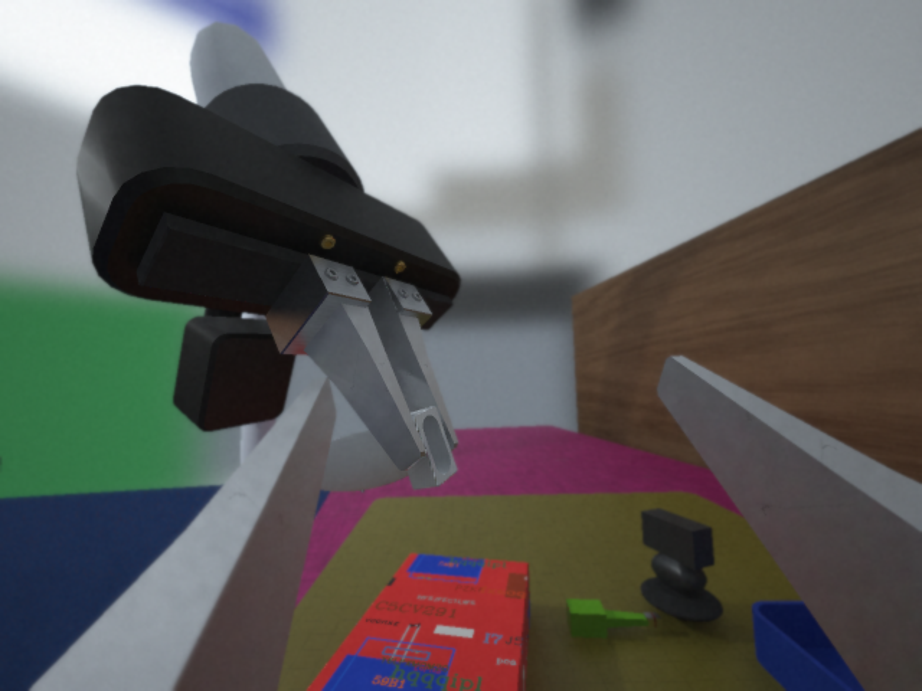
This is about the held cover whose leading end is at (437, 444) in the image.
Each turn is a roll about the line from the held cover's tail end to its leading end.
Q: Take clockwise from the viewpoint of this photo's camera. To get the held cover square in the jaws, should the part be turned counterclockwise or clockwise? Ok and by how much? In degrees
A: 12 deg clockwise
